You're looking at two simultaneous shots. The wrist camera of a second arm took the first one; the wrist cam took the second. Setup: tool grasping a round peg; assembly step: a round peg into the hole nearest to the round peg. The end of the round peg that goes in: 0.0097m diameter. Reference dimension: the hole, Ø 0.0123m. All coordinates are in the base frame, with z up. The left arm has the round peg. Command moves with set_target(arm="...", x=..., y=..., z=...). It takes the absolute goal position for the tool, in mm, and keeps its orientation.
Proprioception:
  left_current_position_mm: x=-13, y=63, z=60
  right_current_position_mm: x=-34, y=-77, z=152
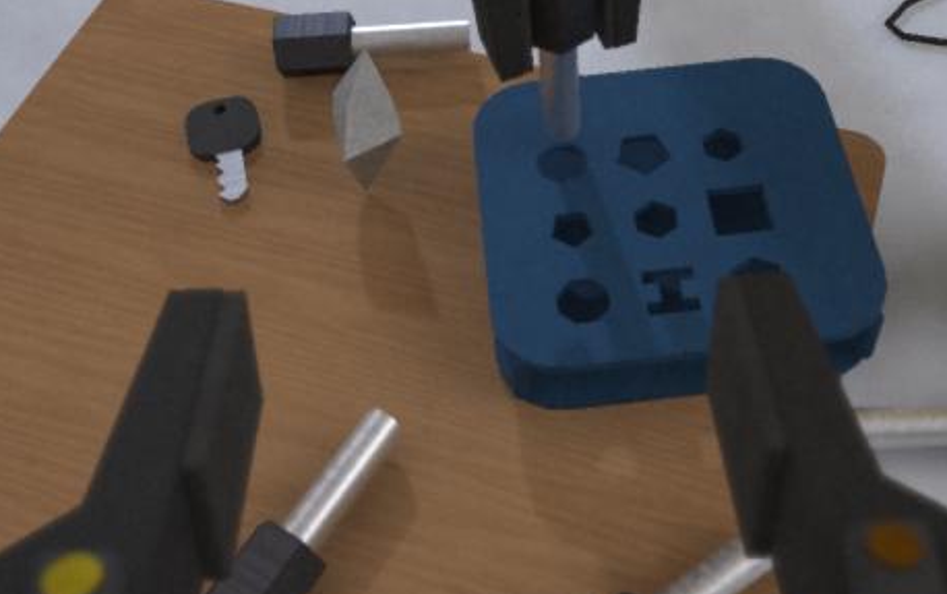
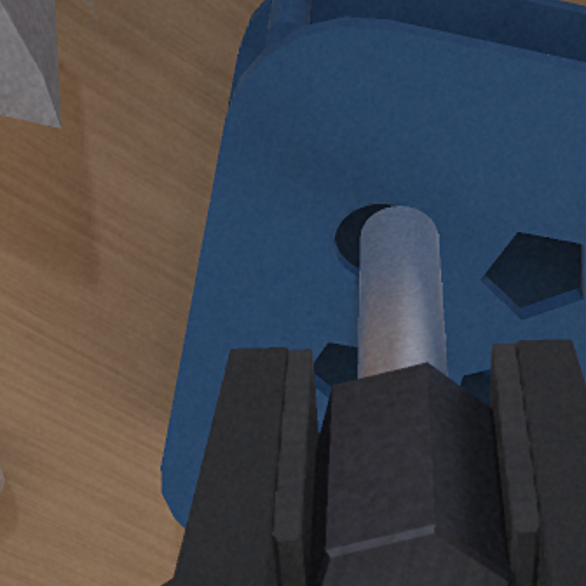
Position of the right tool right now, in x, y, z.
x=-34, y=-77, z=152

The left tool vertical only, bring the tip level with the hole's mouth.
set_target(arm="left", x=-13, y=63, z=53)
